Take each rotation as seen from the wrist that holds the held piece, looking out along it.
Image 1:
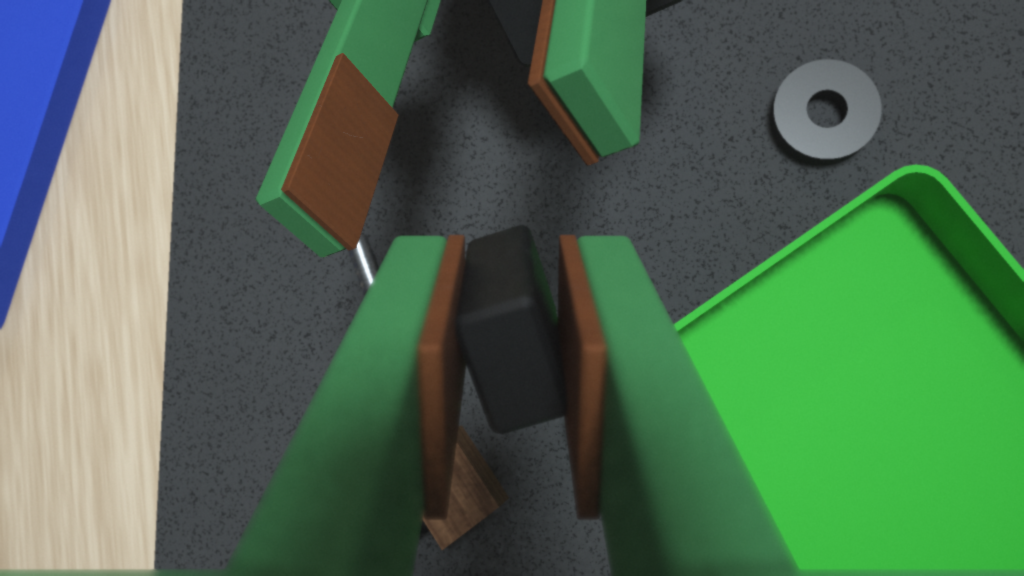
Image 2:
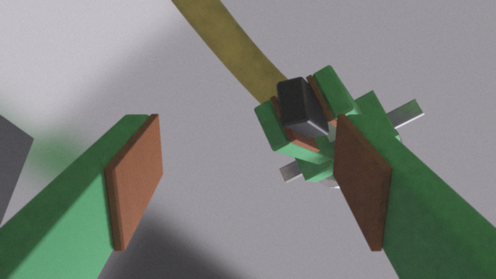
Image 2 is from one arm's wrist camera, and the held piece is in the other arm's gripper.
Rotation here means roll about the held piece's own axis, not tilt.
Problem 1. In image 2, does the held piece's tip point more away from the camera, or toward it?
Toward
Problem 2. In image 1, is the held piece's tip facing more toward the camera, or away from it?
Away
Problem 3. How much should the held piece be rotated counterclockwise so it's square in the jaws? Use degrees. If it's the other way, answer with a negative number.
-17.9
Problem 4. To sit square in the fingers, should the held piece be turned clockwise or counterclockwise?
Clockwise
